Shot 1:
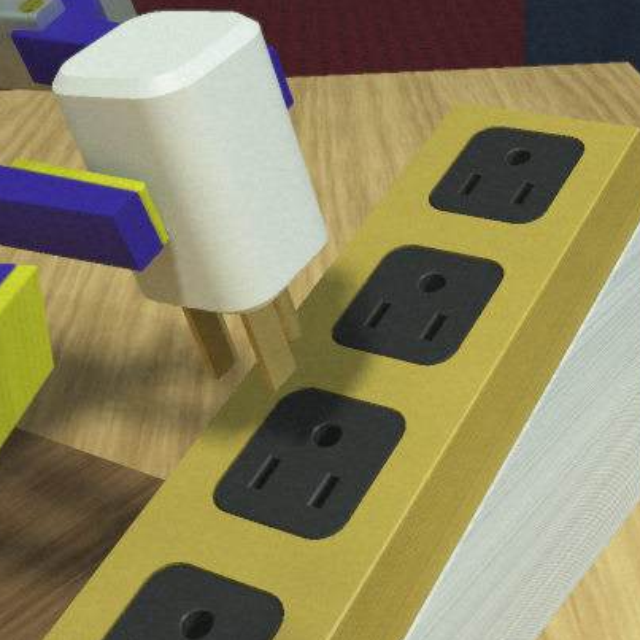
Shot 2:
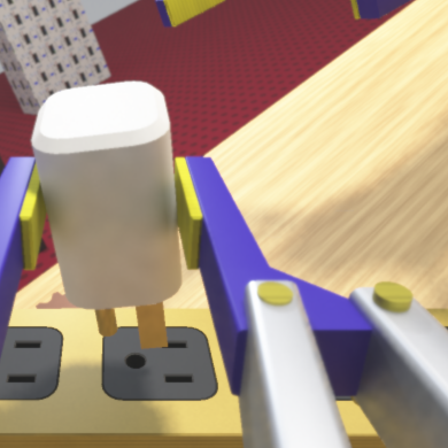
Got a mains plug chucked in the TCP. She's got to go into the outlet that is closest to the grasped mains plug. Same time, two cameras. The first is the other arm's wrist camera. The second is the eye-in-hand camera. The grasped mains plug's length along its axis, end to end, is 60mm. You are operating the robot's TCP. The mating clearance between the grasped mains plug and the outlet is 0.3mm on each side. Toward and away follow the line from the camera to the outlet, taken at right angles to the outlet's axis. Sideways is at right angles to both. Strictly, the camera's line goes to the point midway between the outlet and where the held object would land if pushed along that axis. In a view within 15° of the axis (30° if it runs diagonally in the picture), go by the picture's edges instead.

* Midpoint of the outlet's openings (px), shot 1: (310, 458)
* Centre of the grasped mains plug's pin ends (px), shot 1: (271, 356)
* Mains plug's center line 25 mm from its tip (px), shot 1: (226, 237)
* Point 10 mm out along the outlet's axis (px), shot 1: (294, 422)
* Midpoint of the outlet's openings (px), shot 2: (157, 360)
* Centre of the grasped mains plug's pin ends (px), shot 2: (131, 328)
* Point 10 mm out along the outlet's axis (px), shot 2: (158, 331)
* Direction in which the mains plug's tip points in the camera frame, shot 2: [0.13, 0.86, 0.49]
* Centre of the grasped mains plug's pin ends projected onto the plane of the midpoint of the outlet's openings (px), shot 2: (131, 380)
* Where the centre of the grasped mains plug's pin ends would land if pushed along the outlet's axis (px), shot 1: (298, 419)
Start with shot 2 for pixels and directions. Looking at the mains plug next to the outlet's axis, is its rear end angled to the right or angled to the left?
Left
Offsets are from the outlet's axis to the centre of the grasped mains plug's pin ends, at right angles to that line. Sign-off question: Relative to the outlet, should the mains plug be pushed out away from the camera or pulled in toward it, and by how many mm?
Out away from the camera, 7.7 mm
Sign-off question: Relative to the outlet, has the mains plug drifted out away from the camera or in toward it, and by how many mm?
In toward the camera, 7.7 mm
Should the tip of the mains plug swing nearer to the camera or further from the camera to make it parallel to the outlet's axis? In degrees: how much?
6° nearer
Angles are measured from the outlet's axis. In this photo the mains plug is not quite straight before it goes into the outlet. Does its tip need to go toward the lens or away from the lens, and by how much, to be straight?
Toward the lens, 6°
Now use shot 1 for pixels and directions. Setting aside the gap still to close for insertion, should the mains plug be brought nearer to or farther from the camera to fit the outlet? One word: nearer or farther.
nearer
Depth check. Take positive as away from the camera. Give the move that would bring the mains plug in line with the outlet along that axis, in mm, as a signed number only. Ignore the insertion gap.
-10.2
